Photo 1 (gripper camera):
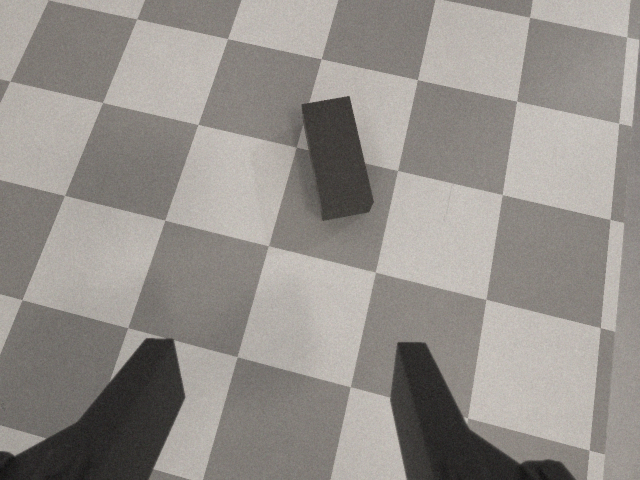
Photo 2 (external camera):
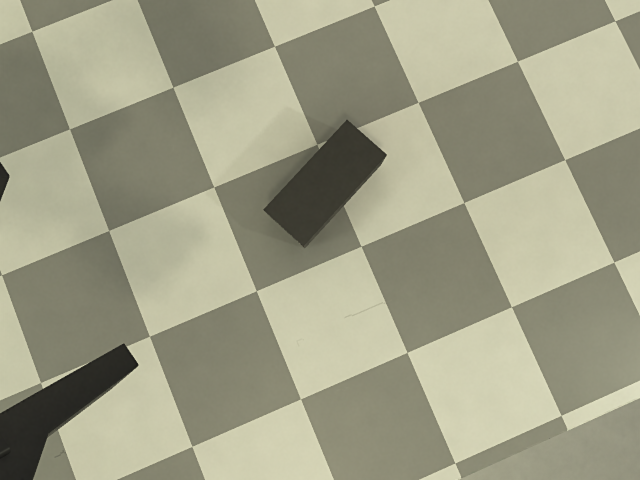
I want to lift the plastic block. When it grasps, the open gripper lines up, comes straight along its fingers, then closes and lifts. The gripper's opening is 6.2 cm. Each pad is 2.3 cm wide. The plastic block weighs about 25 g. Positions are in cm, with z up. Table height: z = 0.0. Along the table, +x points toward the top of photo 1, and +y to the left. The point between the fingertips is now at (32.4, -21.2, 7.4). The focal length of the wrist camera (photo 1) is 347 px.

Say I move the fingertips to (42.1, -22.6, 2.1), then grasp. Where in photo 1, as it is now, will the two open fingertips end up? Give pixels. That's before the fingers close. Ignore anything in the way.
(266, 144) and (392, 146)

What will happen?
It's held firmly, and lifts cleanly.

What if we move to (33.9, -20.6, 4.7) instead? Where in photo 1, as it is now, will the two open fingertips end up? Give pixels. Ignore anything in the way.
(196, 314) and (361, 316)

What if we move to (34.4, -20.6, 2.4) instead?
(216, 303) and (355, 305)

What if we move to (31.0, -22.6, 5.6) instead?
(240, 404) and (425, 407)

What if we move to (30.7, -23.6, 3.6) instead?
(277, 398) and (437, 401)
